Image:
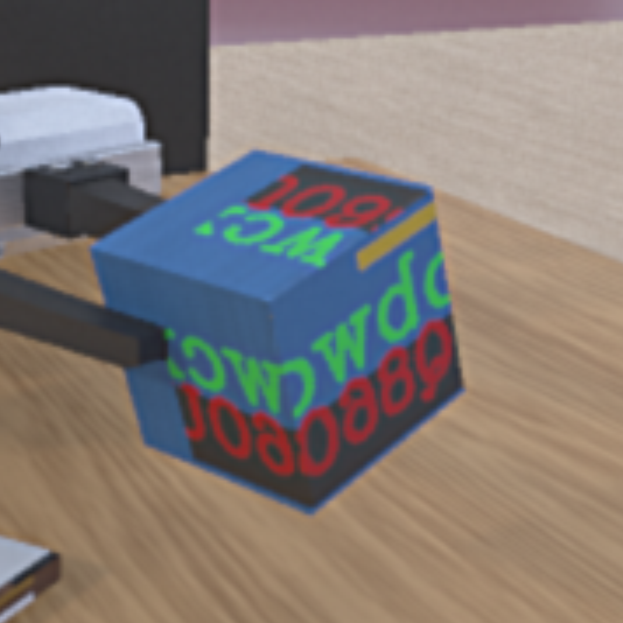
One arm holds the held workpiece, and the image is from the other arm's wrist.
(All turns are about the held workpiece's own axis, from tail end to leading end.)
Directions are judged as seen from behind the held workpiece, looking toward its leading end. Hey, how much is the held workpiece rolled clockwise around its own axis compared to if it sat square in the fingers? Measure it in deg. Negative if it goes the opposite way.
+16
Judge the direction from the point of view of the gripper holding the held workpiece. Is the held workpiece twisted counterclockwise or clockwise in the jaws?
Clockwise
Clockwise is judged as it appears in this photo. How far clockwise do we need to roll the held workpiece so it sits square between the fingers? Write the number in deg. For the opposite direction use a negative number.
+16
